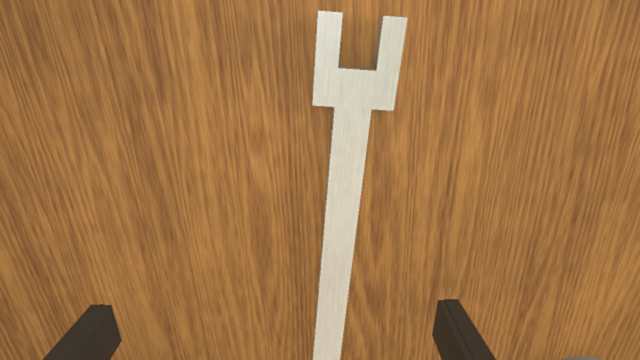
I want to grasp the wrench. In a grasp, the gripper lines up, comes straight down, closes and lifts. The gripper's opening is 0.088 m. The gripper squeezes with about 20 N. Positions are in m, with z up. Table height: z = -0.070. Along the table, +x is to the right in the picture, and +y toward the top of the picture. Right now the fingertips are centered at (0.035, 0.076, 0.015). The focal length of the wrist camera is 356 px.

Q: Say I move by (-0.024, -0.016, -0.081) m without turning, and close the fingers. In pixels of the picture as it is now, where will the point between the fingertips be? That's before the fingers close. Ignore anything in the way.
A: (245, 224)

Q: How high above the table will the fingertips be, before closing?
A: 0.004 m

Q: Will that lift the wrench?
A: No.
